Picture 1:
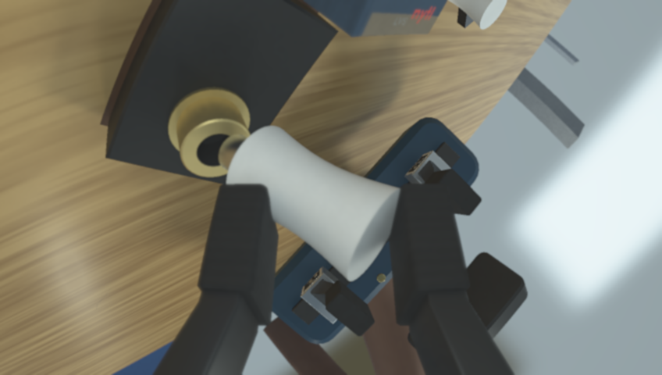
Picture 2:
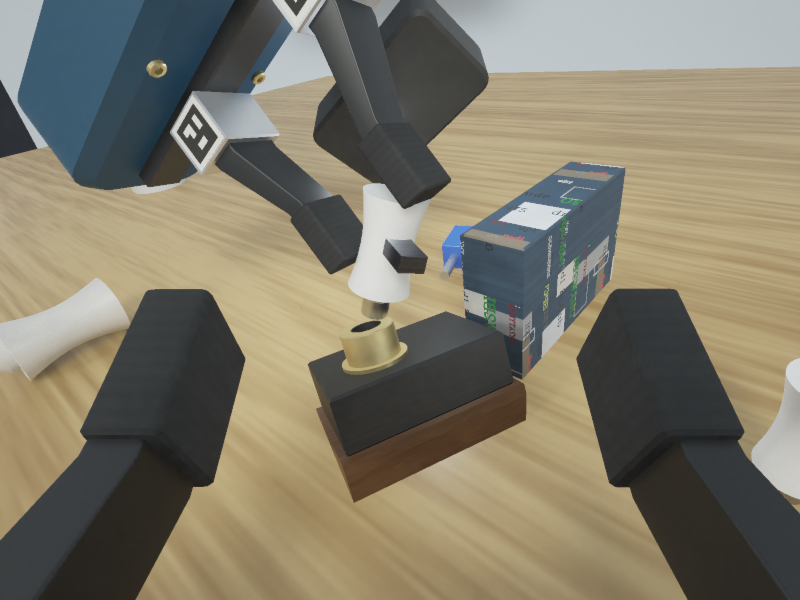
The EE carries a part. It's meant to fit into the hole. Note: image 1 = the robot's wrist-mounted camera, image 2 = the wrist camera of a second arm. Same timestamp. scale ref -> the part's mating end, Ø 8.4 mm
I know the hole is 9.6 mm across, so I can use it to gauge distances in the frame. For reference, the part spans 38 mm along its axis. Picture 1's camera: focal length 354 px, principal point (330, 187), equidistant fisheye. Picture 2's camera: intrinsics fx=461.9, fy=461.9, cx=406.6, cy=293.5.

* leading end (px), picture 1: (232, 151)
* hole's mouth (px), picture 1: (216, 150)
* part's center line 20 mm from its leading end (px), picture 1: (300, 191)
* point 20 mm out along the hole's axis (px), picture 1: (237, 214)
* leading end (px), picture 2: (374, 313)
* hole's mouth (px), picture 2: (365, 326)
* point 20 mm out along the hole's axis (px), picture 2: (347, 265)
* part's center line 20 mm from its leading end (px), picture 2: (385, 253)
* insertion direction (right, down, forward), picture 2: [0.26, 0.94, 0.22]
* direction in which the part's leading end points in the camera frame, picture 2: [-0.20, 0.88, 0.43]
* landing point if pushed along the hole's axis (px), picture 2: (377, 323)
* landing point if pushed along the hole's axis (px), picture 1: (228, 141)
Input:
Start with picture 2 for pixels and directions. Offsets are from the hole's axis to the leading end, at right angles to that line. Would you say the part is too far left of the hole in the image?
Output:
No
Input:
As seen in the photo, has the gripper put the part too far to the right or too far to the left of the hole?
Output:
It has put it too far to the right.
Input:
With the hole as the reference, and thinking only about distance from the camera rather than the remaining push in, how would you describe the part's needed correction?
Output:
Further from the camera
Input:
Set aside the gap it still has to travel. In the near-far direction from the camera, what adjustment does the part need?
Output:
Move it farther from the camera.
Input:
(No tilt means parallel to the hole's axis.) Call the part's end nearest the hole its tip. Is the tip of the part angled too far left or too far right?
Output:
Too far left
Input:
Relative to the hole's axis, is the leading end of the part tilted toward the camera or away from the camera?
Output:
away
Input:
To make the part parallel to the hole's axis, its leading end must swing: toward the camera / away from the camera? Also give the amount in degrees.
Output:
18° toward
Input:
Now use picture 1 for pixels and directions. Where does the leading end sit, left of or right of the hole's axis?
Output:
right
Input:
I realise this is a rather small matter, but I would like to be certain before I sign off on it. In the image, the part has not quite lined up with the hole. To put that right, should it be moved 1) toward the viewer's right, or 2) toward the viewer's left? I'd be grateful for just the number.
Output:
2
